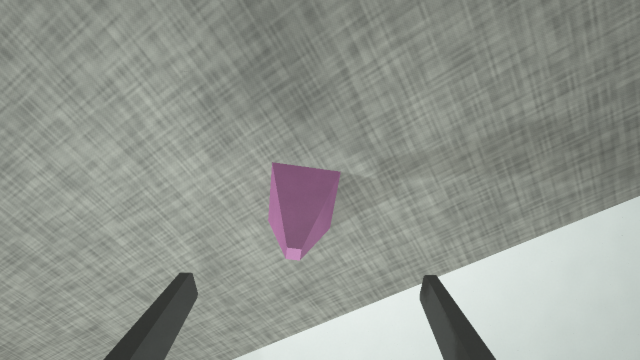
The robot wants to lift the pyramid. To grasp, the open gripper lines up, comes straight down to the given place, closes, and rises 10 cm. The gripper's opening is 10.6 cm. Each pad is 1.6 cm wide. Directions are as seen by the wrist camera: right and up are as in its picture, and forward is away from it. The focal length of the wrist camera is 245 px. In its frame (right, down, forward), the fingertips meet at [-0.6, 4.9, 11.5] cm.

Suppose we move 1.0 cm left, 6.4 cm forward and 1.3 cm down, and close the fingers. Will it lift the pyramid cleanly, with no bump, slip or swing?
No.

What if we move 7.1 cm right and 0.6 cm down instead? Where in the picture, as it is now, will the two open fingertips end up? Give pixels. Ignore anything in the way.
[345, 295] and [573, 298]

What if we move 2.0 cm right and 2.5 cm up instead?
[238, 230] and [464, 232]

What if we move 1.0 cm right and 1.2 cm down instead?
[216, 308] and [443, 311]

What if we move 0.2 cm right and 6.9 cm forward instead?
[244, 244] and [386, 246]

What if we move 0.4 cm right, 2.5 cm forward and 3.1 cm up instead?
[224, 211] and [410, 213]

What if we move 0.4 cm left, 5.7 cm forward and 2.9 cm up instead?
[230, 207] and [381, 209]

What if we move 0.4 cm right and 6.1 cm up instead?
[204, 153] and [430, 155]

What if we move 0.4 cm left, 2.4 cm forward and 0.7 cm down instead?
[210, 277] and [396, 280]
